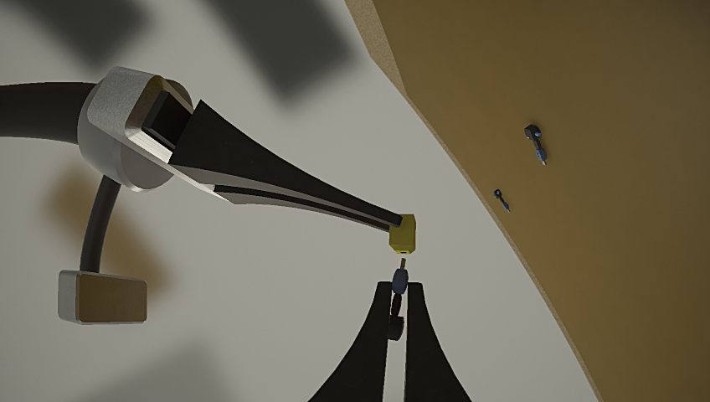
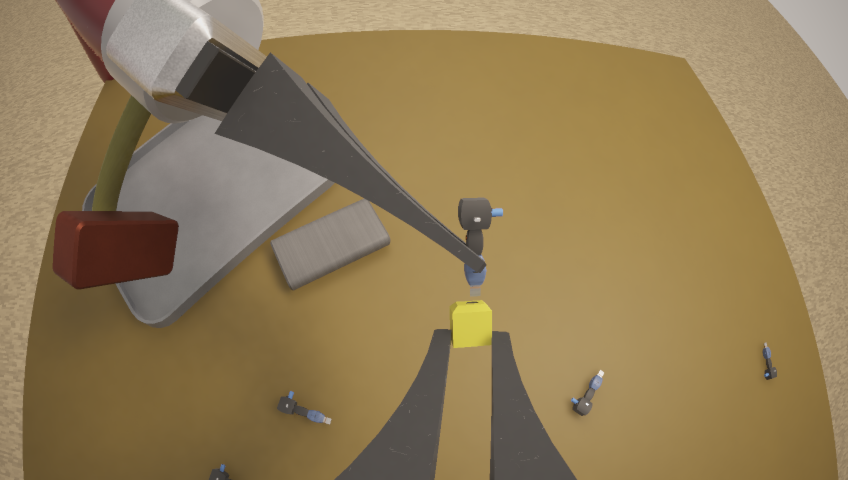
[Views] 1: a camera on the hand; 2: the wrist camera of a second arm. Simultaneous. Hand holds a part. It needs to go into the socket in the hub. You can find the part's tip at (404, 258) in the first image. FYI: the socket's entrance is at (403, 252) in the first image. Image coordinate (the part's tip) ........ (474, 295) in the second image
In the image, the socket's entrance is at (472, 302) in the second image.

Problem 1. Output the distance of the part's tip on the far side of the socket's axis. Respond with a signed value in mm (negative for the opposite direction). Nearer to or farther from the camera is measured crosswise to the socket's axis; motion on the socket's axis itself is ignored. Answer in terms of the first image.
1.1
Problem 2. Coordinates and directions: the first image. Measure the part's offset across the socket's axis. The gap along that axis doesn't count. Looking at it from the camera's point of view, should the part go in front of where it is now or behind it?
front
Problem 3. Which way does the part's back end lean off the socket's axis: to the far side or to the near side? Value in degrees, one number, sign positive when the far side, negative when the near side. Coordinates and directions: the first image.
1
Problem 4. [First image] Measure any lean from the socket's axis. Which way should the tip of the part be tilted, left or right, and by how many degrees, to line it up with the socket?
Left, 7 degrees
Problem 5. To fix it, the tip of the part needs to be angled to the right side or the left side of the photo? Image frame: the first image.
It needs to be angled to the left side.
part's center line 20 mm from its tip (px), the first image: (396, 301)
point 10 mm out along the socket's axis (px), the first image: (402, 274)
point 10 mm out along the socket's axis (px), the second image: (471, 277)
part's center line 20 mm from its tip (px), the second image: (474, 245)
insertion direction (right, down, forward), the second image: [0.04, 0.99, 0.10]
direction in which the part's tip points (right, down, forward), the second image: [0.04, 0.98, 0.22]
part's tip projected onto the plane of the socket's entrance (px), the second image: (475, 302)
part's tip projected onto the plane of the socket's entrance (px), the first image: (404, 253)
